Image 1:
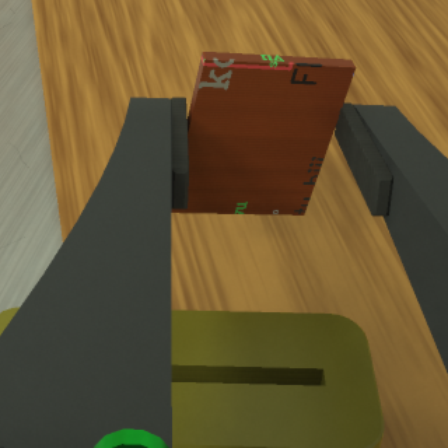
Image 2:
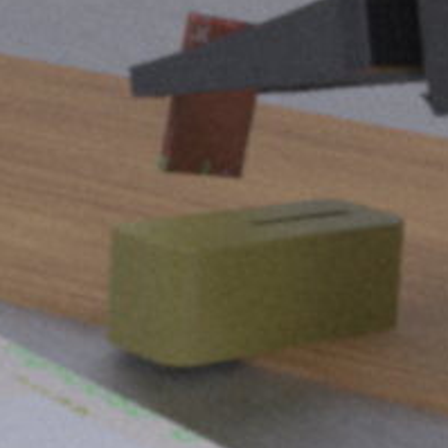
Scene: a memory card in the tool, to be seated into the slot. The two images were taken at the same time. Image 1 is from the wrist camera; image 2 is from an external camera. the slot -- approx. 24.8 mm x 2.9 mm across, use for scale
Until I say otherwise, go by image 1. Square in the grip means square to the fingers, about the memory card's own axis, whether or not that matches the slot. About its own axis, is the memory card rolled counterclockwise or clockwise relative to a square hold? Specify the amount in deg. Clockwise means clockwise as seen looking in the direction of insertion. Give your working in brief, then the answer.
Across its leading end, its midline runs from [168, 209] to [302, 212]
Square in the fingers, that would run from [168, 201] to [304, 219]
So it's rolled about 9° counterclockwise
Final answer: Counterclockwise, 9°

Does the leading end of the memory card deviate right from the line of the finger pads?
No

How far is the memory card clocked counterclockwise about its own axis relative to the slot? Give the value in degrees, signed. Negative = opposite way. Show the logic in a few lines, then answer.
Across its leading end, its midline runs from [168, 209] to [302, 212]
Matched to the slot, that would run from [168, 200] to [304, 220]
So it's rolled about 10° counterclockwise
Final answer: 10

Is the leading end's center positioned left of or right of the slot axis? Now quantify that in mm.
Left, 1.7 mm

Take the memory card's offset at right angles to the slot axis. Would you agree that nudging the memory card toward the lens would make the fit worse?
No

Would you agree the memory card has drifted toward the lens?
No
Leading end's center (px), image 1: [236, 210]
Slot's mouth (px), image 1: [238, 375]
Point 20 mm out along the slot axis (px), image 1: [244, 279]
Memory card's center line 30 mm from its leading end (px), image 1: [277, 69]
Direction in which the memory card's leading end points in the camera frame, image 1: [-0.15, 0.81, 0.57]
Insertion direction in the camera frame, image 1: [0.02, 0.82, 0.57]
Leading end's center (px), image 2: [200, 175]
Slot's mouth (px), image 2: [301, 217]
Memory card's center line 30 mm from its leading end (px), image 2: [228, 28]
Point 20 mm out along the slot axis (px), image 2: [308, 115]
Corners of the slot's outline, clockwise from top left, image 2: [246, 222], [343, 210], [353, 213], [256, 225]
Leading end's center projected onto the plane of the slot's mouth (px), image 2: [199, 185]
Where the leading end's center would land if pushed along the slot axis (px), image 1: [236, 219]

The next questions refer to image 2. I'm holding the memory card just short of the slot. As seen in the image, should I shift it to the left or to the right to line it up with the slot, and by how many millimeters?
To the right, 20.2 mm

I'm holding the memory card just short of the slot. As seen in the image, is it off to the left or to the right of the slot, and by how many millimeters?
To the left, 20.2 mm

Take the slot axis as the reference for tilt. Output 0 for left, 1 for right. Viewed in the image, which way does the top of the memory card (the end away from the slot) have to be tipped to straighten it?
0

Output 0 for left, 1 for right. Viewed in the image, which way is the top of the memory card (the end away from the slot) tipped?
1
